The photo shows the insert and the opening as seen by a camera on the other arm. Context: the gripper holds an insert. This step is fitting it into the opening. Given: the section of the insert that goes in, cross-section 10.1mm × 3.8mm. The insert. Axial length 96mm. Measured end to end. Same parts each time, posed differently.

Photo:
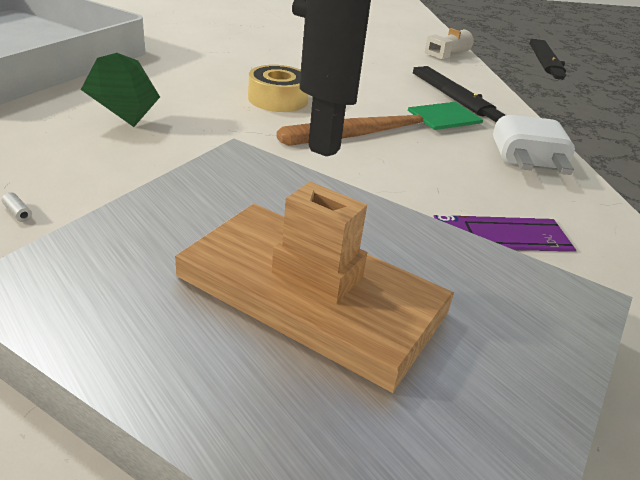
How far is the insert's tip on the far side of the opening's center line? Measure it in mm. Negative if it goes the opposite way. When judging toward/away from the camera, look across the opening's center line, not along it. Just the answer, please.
1.8
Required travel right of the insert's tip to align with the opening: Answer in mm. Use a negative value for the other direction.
3.3
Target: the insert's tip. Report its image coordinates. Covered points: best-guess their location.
[321, 152]
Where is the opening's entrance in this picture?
[326, 201]

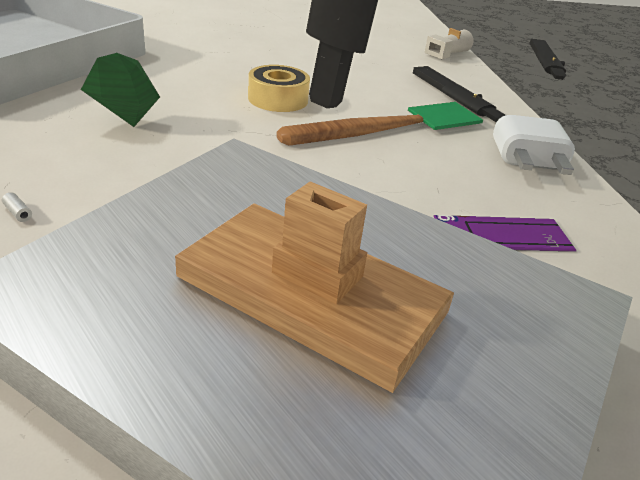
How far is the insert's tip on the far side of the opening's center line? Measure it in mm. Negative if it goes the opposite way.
2.8
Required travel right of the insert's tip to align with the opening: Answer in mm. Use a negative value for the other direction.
4.6
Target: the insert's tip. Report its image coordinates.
[321, 103]
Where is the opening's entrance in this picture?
[326, 201]

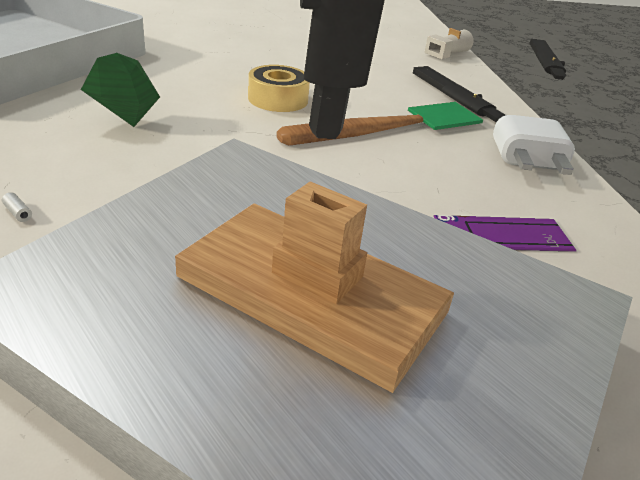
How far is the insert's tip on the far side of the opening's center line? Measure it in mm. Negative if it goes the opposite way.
4.4
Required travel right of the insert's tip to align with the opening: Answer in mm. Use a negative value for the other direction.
2.5
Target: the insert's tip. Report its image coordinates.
[325, 135]
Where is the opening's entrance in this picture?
[326, 201]

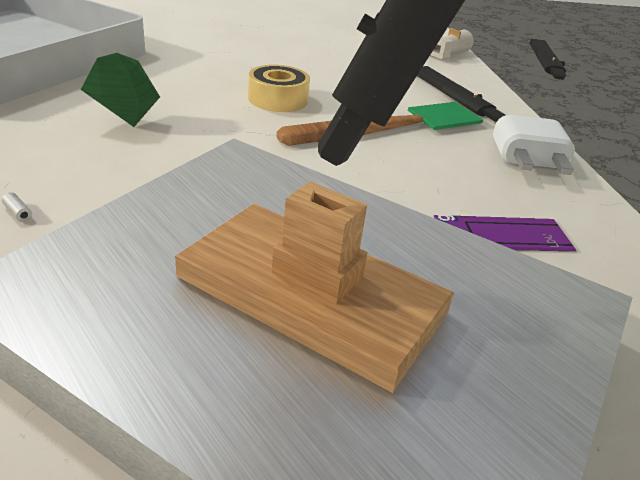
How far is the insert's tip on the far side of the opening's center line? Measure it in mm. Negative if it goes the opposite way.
4.5
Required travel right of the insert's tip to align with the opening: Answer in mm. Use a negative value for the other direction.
0.9
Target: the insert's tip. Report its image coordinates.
[328, 160]
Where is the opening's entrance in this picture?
[326, 201]

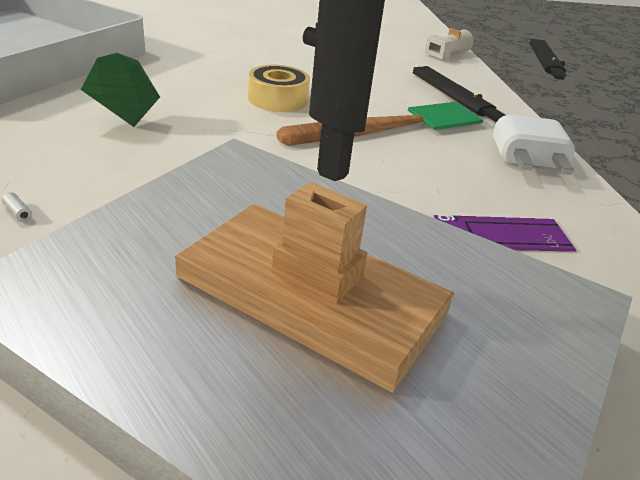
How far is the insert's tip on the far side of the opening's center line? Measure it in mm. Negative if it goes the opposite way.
0.0
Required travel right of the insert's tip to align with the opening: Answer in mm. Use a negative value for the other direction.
0.0
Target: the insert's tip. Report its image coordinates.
[329, 176]
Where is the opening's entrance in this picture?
[326, 201]

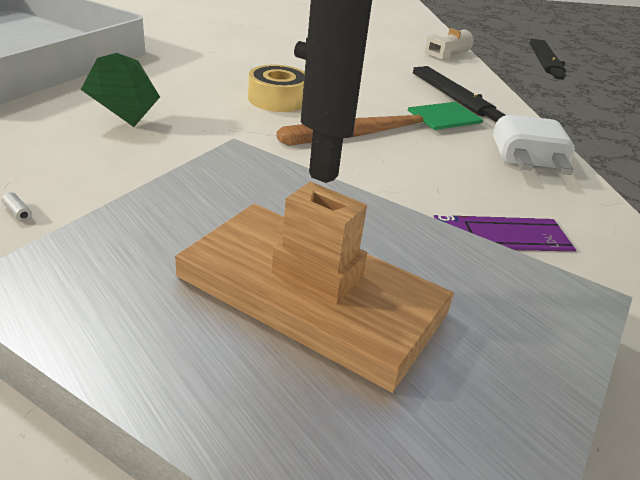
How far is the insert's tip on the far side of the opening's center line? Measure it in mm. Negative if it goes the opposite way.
10.7
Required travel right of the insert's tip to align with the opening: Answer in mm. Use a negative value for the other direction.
2.6
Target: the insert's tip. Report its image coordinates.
[320, 178]
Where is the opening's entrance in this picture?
[326, 201]

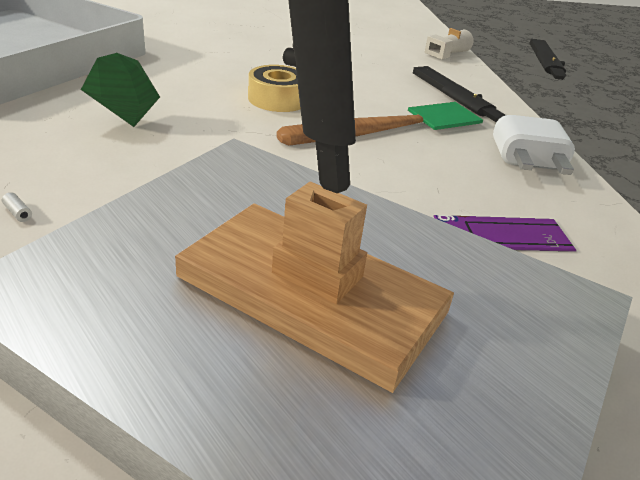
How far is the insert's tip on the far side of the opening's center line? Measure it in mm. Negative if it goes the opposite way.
-0.7
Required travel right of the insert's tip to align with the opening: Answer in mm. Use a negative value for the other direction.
-1.4
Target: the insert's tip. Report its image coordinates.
[333, 188]
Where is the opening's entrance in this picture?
[326, 201]

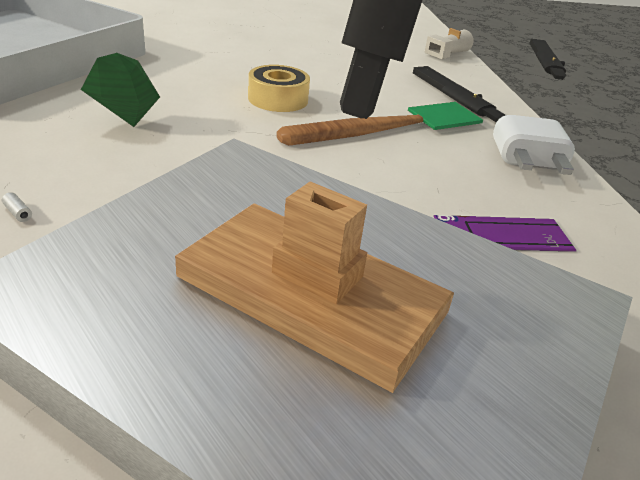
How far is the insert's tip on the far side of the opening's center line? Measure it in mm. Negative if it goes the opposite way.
3.3
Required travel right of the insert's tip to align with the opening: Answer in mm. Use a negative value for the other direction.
-4.3
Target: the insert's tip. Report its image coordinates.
[353, 115]
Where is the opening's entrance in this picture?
[326, 201]
